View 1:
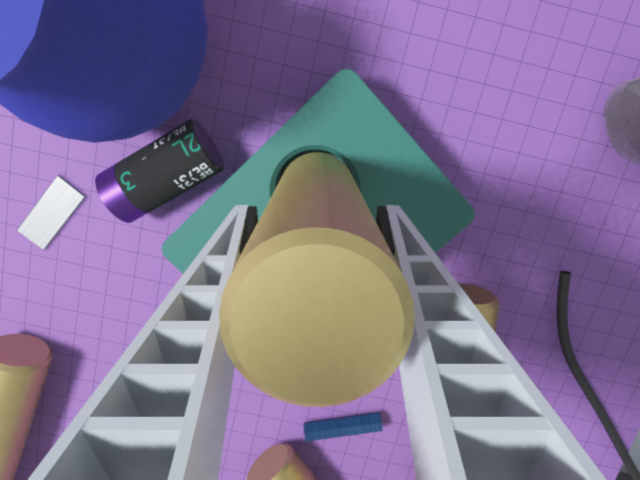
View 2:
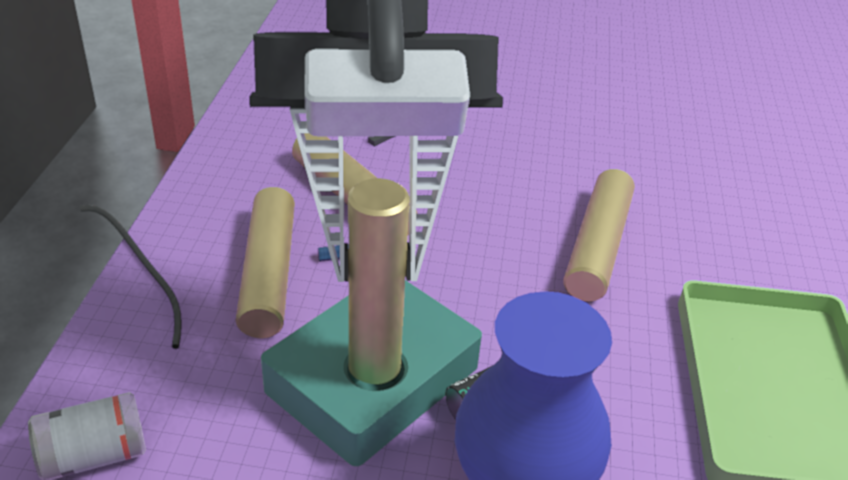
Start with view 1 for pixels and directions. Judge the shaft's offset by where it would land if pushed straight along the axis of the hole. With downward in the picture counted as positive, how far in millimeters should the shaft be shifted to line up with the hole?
+1.1 mm
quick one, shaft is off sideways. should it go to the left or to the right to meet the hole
to the left
